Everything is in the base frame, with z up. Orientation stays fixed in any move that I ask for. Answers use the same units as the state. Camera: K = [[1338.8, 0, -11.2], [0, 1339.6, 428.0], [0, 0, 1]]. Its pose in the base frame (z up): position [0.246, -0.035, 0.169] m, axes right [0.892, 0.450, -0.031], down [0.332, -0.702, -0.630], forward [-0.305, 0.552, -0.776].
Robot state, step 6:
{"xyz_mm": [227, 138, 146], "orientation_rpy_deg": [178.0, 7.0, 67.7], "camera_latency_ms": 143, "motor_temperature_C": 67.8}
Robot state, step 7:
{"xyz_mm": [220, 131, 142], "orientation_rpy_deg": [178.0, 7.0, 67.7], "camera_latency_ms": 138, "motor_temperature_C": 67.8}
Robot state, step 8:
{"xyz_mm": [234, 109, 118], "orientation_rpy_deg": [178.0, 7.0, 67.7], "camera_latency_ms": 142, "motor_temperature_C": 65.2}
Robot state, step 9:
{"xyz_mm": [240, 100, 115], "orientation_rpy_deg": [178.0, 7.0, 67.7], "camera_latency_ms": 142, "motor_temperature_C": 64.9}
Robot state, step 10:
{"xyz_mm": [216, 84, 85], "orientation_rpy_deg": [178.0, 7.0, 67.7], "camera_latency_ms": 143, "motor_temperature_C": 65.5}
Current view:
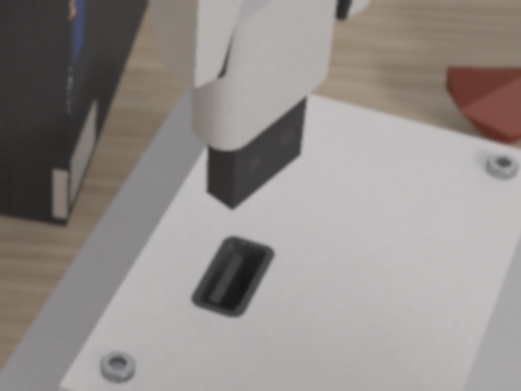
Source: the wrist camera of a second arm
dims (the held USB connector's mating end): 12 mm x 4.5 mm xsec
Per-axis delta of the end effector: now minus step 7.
[-4, -47, -57]

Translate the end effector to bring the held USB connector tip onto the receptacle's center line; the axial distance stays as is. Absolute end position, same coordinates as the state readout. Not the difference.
[214, 88, 85]
